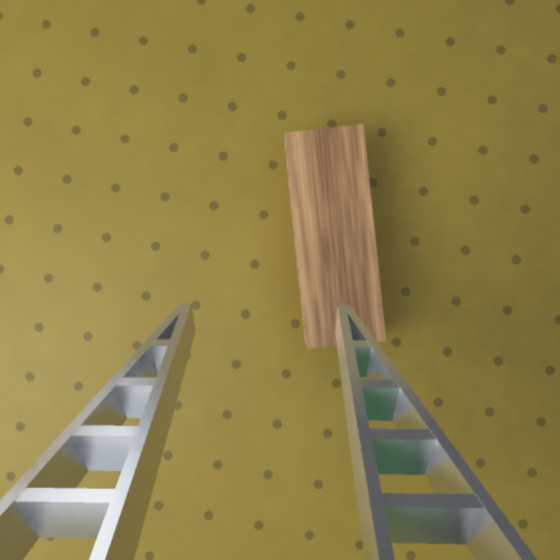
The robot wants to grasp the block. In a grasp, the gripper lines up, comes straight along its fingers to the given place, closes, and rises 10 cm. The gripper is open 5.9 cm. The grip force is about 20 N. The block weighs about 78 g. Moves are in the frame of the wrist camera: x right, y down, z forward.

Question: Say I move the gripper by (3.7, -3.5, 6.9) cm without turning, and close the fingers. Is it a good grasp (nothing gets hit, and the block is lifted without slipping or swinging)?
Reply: Yes.

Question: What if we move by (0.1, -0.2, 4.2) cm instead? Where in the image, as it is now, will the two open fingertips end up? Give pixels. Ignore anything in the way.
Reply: (212, 306) and (326, 307)

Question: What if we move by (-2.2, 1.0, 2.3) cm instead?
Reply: (156, 335) and (281, 335)

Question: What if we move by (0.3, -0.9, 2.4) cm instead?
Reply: (211, 294) and (336, 295)

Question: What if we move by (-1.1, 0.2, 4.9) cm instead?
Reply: (191, 313) and (302, 313)

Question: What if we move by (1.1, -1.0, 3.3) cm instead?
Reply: (230, 292) and (350, 292)

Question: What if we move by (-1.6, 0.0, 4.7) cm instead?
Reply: (181, 309) and (293, 310)

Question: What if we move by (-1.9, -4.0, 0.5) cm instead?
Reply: (151, 222) and (289, 222)
